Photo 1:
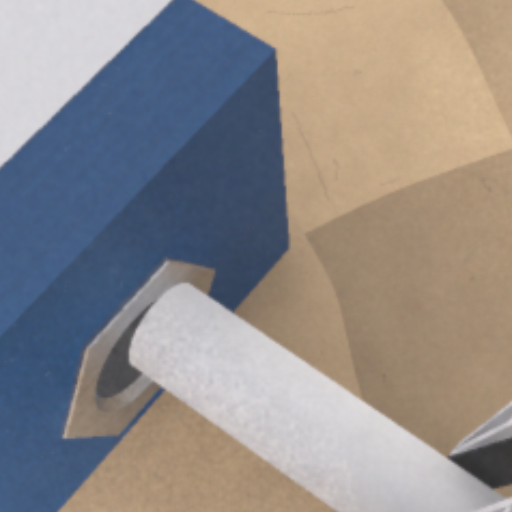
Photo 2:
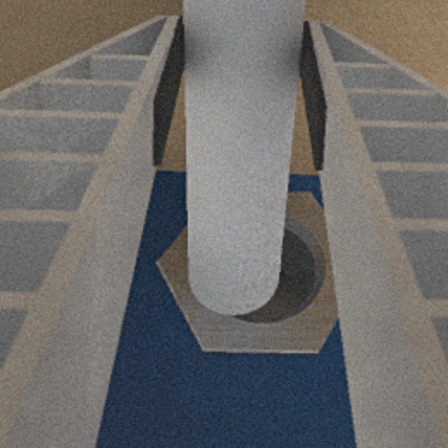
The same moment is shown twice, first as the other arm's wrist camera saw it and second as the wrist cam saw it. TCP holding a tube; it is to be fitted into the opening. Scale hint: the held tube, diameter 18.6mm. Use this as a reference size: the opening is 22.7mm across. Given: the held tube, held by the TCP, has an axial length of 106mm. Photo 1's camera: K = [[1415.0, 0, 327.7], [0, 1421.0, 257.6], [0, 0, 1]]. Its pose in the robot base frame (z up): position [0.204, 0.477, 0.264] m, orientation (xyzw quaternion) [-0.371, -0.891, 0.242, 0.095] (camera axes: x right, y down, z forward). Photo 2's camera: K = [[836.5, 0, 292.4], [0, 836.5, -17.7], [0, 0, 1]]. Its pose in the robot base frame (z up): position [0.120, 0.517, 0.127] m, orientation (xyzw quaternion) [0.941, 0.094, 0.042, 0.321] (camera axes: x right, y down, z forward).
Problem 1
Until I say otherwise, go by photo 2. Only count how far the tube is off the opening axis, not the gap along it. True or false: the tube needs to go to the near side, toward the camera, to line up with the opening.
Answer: False
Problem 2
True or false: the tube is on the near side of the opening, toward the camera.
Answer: True
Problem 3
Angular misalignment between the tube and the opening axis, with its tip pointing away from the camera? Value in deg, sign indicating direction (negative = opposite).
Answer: 0
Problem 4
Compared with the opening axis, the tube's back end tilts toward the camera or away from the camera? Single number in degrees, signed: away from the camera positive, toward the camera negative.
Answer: 0
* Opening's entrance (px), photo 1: [143, 352]
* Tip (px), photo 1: [161, 325]
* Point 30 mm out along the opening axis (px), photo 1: [268, 441]
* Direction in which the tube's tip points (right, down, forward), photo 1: [-0.80, -0.51, 0.31]
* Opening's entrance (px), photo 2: [262, 263]
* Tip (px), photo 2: [234, 273]
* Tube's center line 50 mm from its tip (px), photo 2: [240, 102]
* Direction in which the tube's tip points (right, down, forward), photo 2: [-0.07, 0.79, 0.61]
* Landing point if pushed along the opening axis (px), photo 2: [234, 273]
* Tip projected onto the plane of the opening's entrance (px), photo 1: [161, 324]
